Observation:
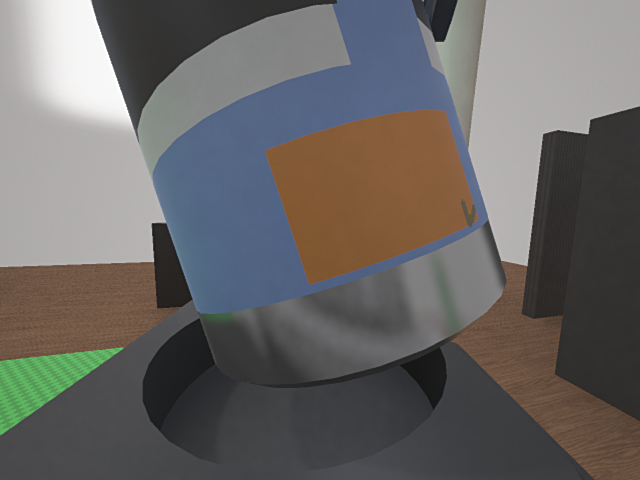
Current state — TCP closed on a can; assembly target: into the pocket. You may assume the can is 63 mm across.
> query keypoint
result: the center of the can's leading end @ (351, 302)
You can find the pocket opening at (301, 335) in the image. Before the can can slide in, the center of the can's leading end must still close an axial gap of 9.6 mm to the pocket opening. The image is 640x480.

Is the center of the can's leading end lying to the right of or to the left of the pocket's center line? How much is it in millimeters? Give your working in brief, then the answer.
Leading end at (351, 302), pocket at (301, 335)
Gap along the axis ≈ 9.6 mm
Pushed straight in, it lands at (350, 339)
Its miss has a component of 49.5 px to the right
Scale that way ≈ 3.93 px/mm
Offset = 49.5 / 3.93 = 12.6 mm
So: 12.6 mm right

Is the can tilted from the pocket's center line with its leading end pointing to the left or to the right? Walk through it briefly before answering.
Leading end at (351, 302)
50 mm back along its center line: (287, 105)
If it were straight, that would be at (353, 84)
The difference has a component of 66.6 px to the left
At about 4.35 px/mm, that's 66.6 / 4.35 = 15.3 mm
Its tail end leans asin(15.3 / 50) = 18° that way, so its leading end points to the right
So: Right

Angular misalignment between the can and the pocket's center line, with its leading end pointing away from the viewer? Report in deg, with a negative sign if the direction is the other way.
-5

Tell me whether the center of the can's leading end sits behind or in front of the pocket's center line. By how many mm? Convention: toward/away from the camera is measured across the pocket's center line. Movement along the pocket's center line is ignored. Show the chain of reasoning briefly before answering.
Leading end at (351, 302), pocket at (301, 335)
Gap along the axis ≈ 9.6 mm
Pushed straight in, it lands at (350, 339)
Its miss has a component of 4.6 px toward the viewer
Scale that way ≈ 2.02 px/mm
Offset = 4.6 / 2.02 = 2.3 mm
So: 2.3 mm in front
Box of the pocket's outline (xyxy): [142, 292, 445, 470]
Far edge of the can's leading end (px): (344, 278)
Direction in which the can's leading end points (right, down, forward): [0.31, 0.95, 0.03]
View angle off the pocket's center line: 62°
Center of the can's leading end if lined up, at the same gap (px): (300, 299)
